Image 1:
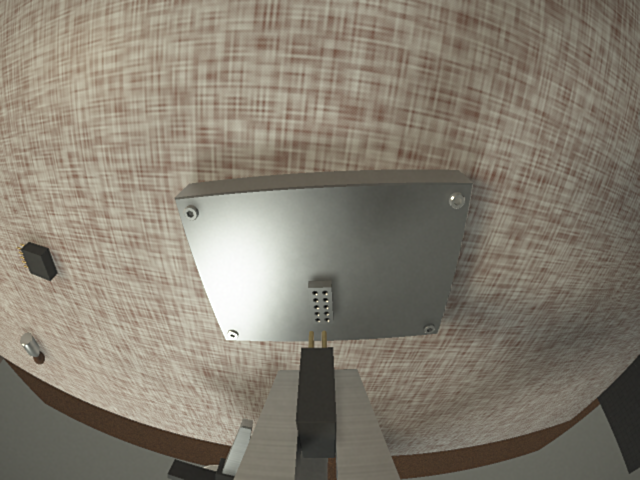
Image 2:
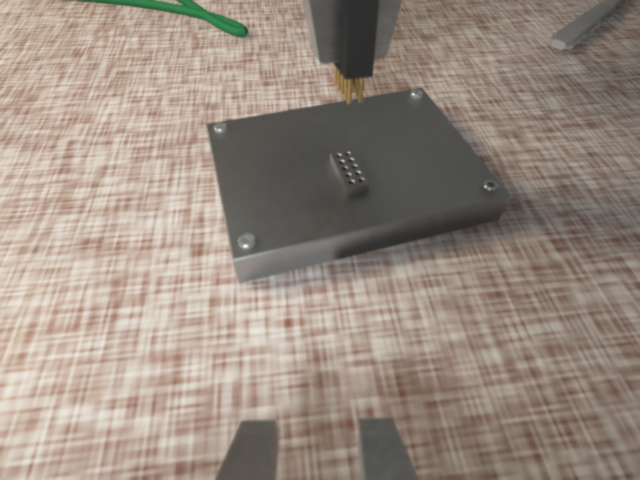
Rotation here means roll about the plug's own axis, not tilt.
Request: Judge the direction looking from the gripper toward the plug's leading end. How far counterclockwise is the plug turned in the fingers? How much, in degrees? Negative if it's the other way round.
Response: 0
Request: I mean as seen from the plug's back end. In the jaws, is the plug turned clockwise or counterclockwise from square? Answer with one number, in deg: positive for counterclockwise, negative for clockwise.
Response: 0
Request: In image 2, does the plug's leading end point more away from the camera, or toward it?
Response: Away
